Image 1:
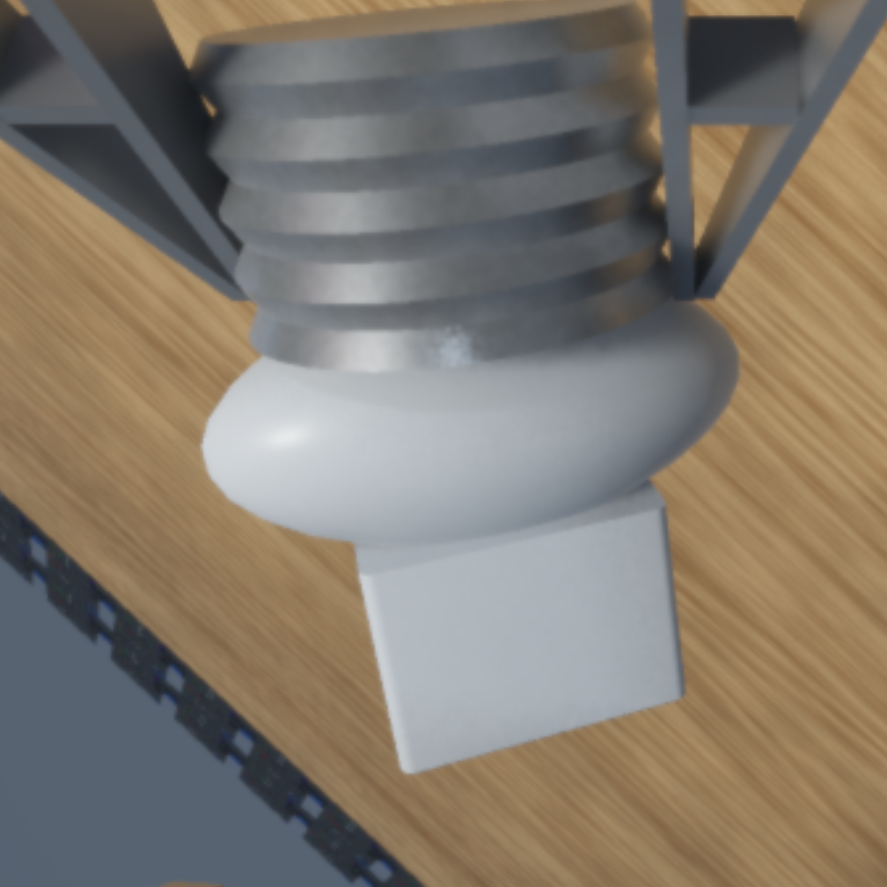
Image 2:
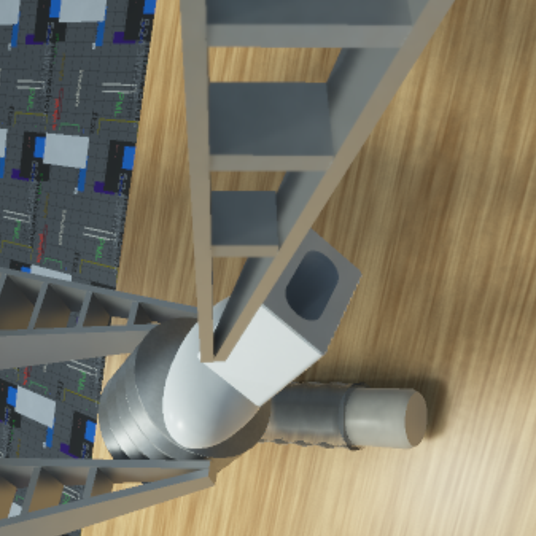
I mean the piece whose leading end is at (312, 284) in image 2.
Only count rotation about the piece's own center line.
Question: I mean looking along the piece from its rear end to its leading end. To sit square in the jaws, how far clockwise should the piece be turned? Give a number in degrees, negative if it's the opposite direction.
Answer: 19
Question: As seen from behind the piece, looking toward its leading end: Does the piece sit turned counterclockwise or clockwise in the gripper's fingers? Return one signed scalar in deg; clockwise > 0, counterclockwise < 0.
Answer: -19
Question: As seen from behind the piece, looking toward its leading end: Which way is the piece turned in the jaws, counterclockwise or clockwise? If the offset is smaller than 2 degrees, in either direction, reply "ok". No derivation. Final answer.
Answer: counterclockwise
